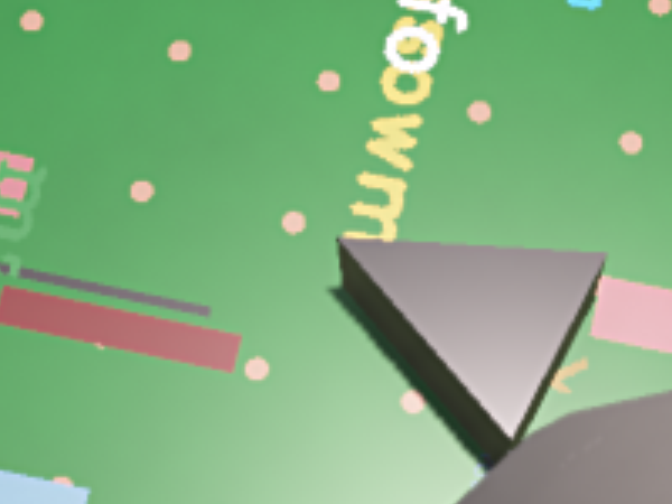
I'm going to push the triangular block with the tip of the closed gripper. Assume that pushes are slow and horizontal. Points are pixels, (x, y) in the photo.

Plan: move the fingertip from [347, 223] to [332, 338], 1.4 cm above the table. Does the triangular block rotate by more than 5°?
Yes.
